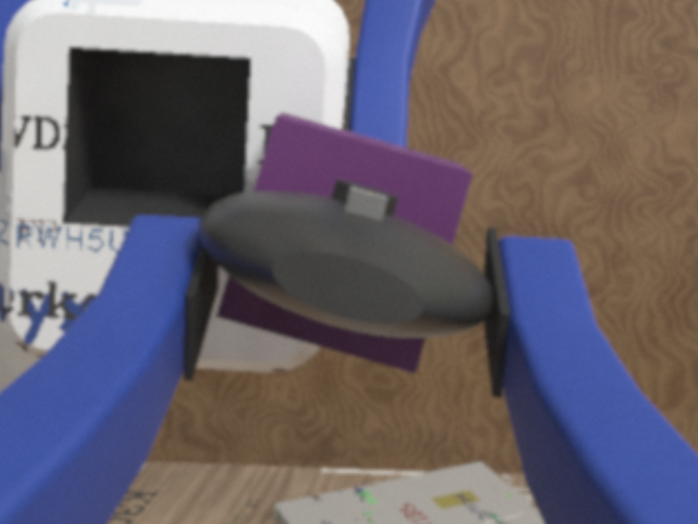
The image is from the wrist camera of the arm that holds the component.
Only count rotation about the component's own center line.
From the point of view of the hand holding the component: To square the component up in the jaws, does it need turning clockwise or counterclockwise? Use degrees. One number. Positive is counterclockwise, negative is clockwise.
13
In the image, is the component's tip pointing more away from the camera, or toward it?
Away
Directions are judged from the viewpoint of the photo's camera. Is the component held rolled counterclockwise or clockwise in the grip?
Clockwise
